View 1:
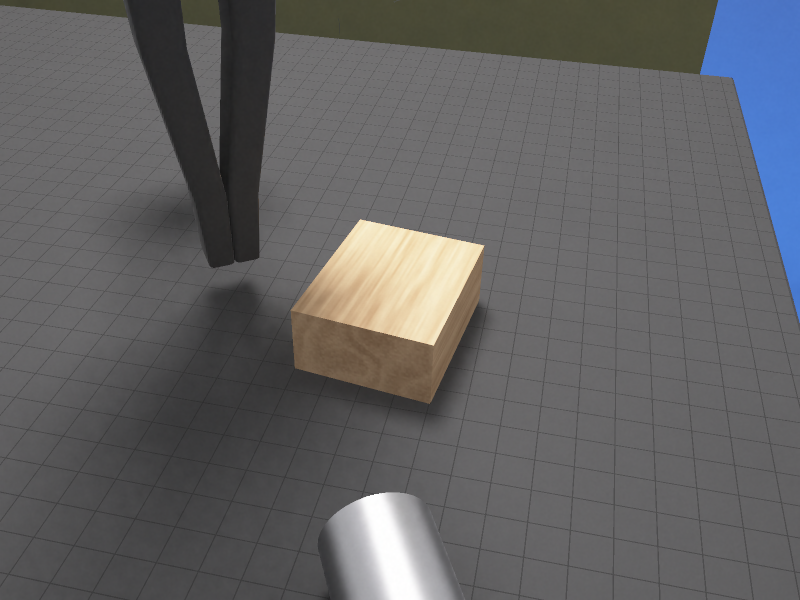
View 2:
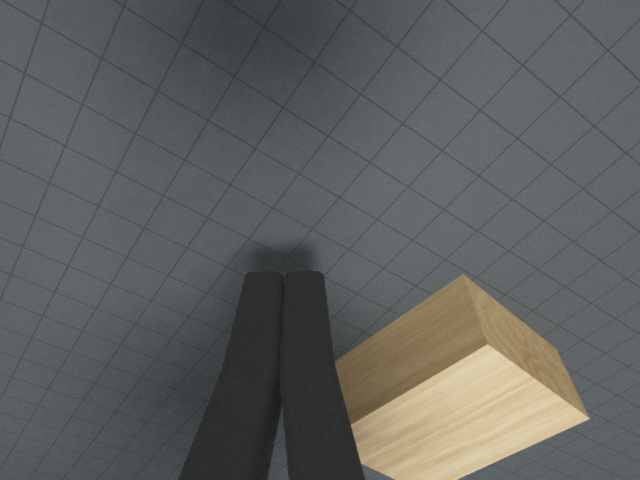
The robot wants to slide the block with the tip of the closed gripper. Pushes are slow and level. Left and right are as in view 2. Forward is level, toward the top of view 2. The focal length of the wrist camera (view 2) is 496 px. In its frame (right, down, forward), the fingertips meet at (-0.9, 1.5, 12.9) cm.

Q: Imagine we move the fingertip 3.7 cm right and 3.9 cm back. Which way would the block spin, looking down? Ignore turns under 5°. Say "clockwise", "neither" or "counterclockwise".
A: neither

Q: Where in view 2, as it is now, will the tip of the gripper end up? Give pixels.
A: (412, 385)

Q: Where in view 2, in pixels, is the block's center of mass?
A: (442, 394)

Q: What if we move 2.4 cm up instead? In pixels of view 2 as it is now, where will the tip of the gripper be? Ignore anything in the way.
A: (281, 372)

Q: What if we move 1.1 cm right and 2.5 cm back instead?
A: (328, 358)
